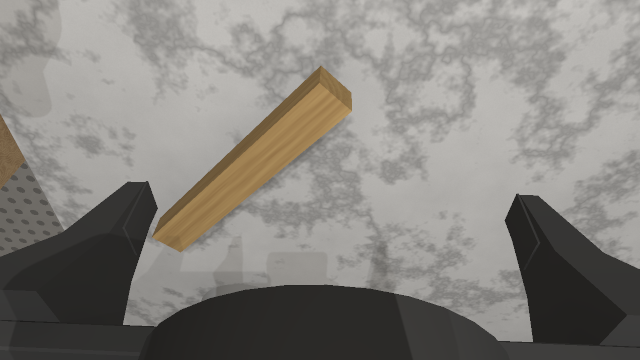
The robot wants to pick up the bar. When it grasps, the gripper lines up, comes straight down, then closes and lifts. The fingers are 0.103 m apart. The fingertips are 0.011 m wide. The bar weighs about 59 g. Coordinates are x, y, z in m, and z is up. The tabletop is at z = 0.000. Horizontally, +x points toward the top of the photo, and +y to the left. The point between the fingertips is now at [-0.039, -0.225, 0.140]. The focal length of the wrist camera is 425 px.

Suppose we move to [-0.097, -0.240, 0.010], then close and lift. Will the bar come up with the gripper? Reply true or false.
false
